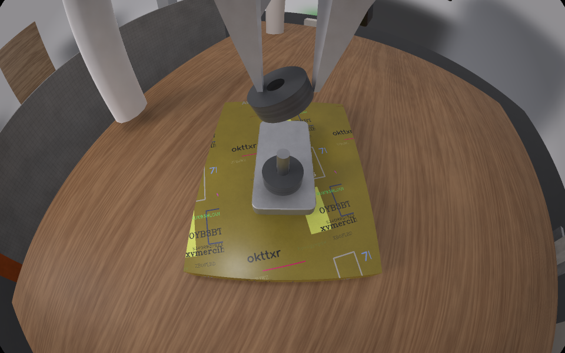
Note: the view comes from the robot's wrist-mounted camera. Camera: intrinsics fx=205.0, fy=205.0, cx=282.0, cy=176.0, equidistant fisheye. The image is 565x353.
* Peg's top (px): (283, 153)
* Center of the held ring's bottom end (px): (284, 100)
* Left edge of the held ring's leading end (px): (257, 110)
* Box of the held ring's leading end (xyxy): [257, 82, 314, 123]
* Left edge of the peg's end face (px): (276, 153)
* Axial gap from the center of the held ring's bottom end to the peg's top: 46.3 mm
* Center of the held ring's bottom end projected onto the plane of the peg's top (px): (283, 155)
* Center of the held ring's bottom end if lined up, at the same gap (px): (284, 98)
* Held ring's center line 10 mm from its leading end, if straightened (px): (285, 85)
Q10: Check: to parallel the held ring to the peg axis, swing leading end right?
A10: No
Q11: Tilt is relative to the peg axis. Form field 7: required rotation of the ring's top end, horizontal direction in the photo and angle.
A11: Right, 25°
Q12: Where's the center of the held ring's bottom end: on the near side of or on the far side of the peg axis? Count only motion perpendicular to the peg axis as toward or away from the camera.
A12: Near side
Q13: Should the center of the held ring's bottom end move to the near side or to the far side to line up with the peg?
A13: Far side
